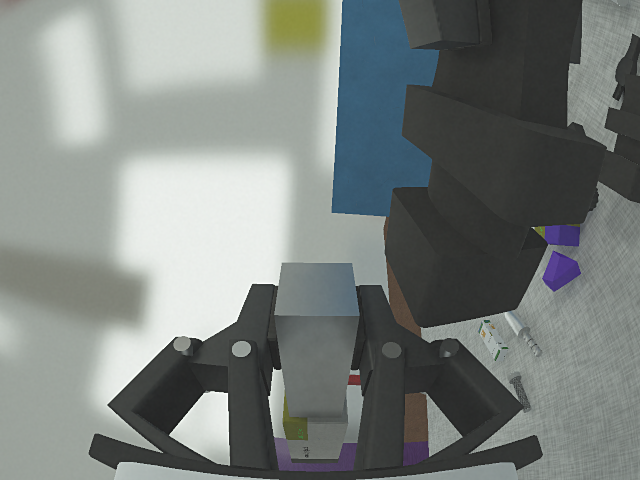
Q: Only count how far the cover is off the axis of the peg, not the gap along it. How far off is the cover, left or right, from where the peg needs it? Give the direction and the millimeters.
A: 33.0 mm right
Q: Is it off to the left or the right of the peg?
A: right
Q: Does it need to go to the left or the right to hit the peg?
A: left
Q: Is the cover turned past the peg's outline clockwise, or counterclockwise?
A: counterclockwise
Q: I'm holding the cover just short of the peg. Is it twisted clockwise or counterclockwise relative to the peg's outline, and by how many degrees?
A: Counterclockwise, 6 degrees.
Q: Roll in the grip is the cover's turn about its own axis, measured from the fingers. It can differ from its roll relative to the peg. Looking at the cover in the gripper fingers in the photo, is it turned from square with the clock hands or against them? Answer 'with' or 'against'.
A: against
